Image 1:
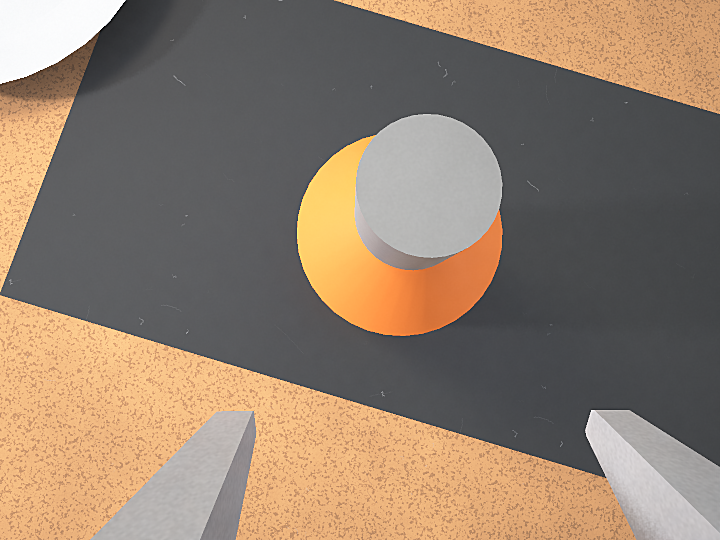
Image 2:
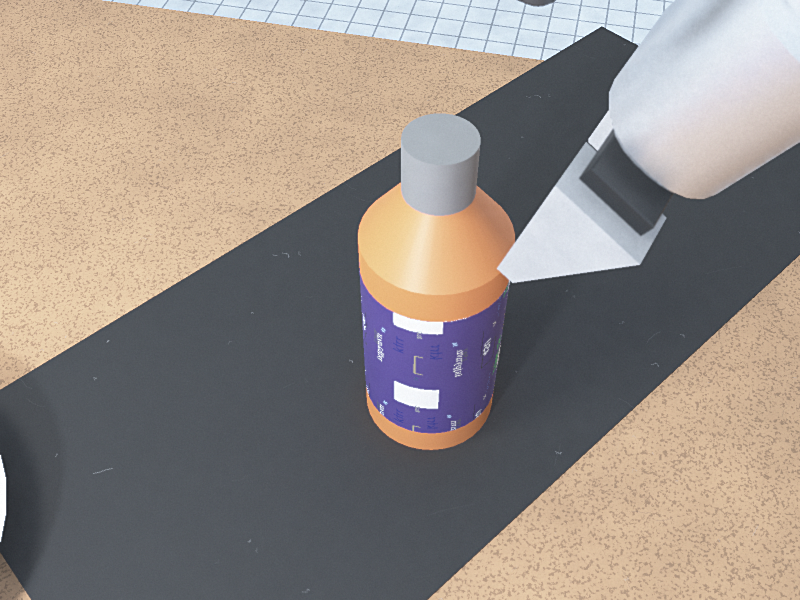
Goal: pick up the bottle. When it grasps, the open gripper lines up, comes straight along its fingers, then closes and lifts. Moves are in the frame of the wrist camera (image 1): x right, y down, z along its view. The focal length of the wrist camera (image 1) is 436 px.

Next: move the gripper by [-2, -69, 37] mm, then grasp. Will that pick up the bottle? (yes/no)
yes
